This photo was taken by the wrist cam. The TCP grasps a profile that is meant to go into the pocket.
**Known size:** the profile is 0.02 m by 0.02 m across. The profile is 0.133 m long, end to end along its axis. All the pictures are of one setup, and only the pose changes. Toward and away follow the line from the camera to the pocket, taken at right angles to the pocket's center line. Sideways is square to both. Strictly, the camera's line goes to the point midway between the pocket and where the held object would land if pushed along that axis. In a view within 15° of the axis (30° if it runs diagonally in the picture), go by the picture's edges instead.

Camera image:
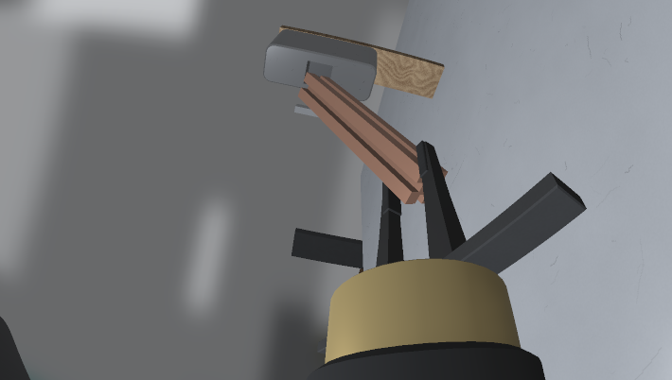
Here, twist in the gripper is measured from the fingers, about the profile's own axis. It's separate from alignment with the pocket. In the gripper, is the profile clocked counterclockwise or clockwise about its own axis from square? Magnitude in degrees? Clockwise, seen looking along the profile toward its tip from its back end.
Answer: 1° counterclockwise

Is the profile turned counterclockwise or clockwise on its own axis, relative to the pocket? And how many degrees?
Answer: 13° clockwise

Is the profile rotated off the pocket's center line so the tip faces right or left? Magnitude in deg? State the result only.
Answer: 31° left

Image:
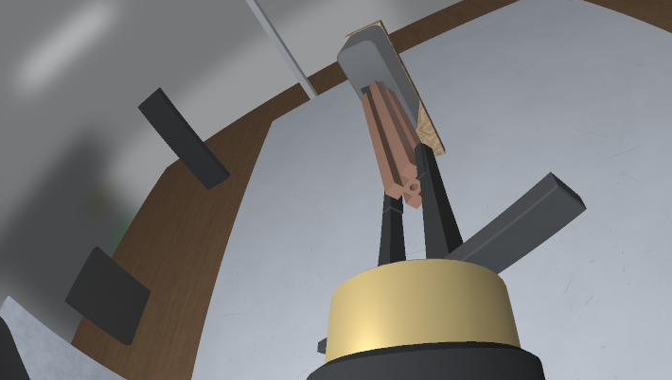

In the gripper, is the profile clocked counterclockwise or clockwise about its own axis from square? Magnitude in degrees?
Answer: 1° clockwise

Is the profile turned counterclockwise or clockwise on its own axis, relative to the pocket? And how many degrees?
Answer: 28° counterclockwise

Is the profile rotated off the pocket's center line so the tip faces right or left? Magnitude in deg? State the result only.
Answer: 13° left

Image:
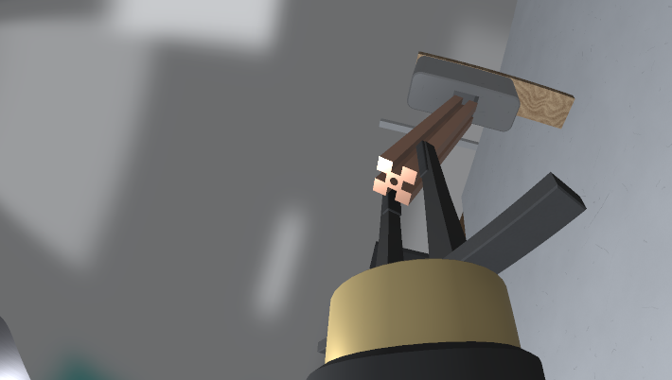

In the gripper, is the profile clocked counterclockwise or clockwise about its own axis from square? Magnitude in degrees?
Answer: 25° counterclockwise

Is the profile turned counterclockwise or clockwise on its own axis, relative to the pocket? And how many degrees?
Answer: 1° counterclockwise

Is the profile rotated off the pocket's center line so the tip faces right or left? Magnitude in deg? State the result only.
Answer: 14° right

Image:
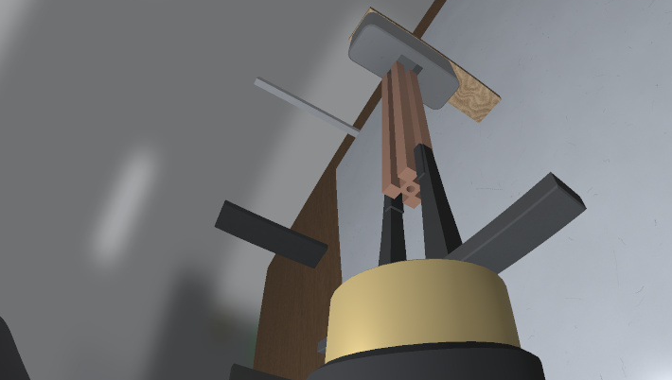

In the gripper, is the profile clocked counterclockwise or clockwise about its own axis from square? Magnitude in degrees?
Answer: 0°

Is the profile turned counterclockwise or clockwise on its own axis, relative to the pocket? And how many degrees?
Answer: 1° clockwise

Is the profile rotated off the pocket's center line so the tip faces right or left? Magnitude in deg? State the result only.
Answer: 0°

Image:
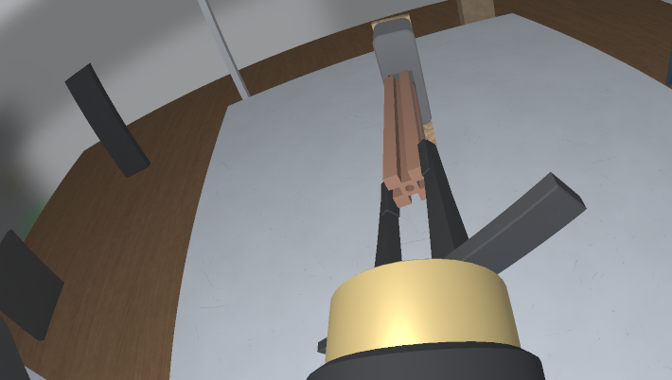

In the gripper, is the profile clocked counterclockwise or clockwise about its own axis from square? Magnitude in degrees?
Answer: 32° clockwise

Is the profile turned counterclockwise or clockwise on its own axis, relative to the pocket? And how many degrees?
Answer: 9° counterclockwise

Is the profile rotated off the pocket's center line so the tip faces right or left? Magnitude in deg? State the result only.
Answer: 0°

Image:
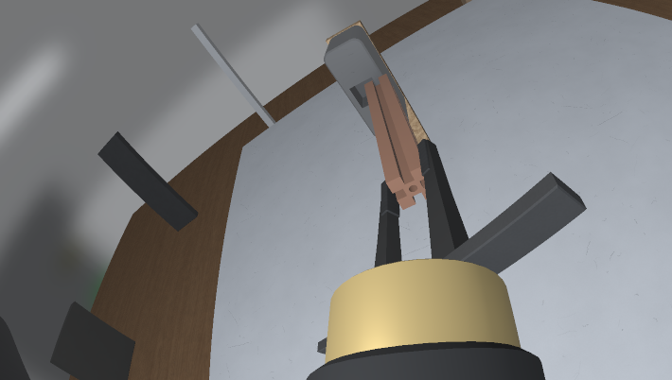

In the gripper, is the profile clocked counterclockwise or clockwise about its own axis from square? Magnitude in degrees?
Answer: 30° clockwise

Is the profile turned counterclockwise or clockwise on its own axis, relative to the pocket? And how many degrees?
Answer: 3° clockwise

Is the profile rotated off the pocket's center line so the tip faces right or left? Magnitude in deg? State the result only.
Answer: 5° left
